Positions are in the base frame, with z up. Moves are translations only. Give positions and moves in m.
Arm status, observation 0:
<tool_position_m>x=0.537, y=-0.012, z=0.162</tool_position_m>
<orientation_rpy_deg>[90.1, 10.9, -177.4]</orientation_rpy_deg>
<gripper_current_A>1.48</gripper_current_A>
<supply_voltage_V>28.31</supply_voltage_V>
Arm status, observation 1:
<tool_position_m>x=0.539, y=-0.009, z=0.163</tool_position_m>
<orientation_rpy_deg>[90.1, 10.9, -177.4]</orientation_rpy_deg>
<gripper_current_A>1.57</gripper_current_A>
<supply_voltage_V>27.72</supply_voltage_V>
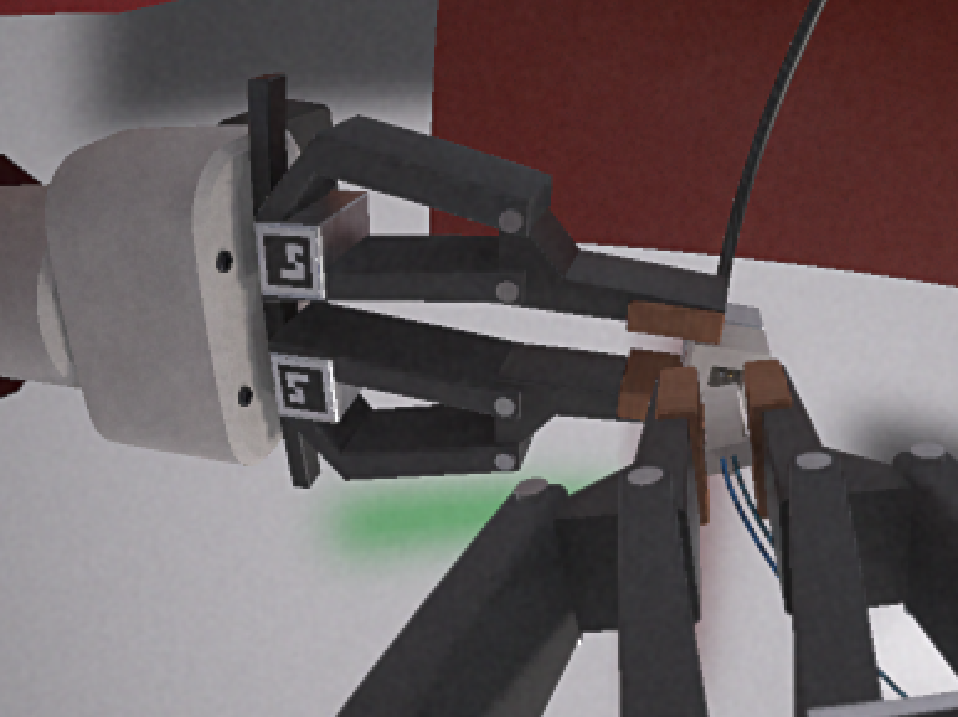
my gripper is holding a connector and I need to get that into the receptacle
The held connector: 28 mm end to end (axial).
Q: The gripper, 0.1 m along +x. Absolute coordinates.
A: x=0.639, y=-0.009, z=0.163
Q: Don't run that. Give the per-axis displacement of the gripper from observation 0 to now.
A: x=0.002, y=0.003, z=0.001
